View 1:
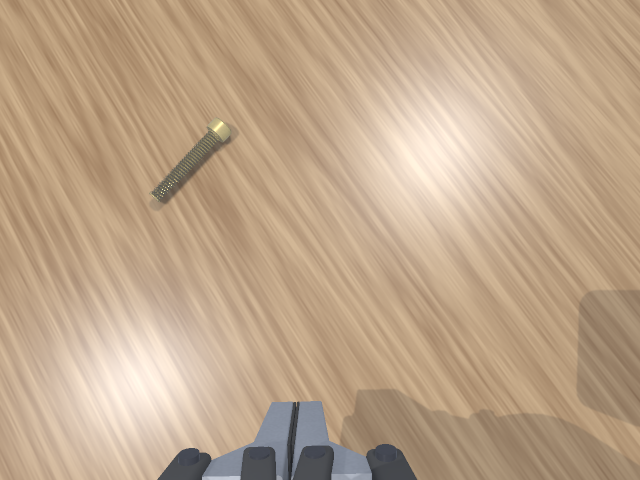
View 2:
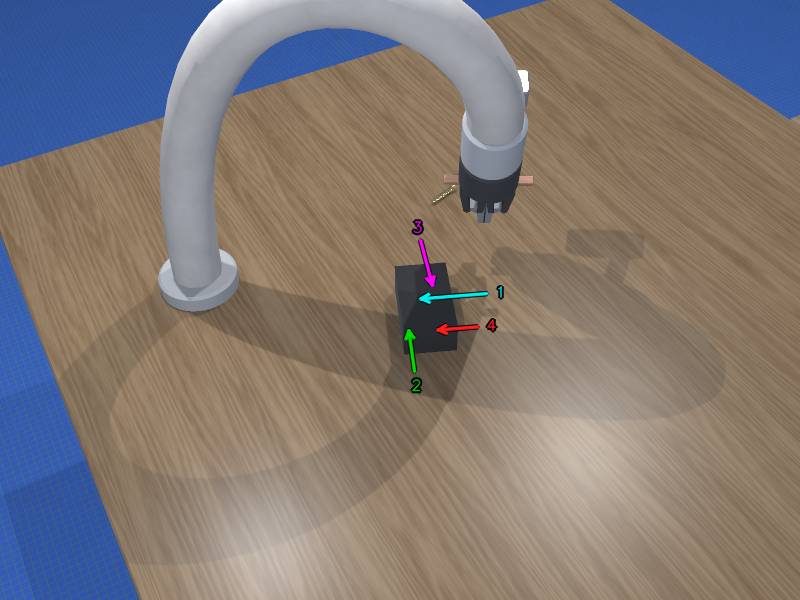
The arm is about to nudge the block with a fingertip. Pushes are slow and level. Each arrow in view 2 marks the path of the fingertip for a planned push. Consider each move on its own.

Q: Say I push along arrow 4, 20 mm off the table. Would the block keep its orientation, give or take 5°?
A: No

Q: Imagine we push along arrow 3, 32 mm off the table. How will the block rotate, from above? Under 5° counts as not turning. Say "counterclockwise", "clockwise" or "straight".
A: clockwise
